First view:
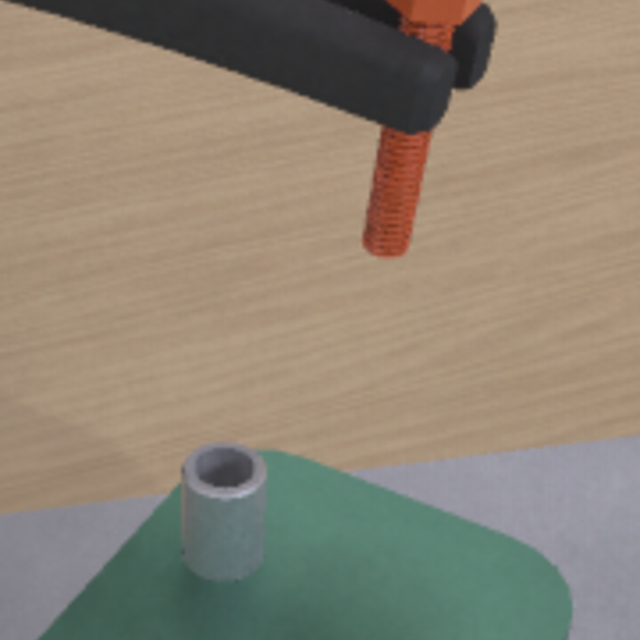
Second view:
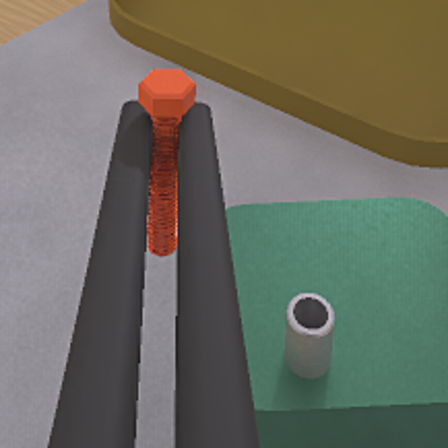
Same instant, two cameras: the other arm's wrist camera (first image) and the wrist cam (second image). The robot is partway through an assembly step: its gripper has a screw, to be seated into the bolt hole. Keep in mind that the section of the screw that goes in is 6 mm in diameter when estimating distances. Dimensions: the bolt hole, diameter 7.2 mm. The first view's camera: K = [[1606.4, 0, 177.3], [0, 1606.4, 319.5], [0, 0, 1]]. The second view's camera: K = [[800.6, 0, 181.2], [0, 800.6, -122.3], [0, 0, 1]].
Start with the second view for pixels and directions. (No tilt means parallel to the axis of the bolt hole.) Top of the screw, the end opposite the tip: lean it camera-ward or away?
Camera-ward
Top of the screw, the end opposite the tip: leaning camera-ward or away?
Away
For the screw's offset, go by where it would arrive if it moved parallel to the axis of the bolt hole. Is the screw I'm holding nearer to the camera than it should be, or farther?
It's farther than it should be.
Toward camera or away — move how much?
2 mm toward the camera.
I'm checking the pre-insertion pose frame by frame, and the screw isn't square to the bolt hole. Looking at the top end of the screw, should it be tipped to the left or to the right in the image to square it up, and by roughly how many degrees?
To the left, about 3°
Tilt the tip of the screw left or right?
Right
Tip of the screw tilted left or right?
Left
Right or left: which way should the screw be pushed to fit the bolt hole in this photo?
It should be pushed to the right.
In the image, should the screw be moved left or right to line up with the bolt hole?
Right
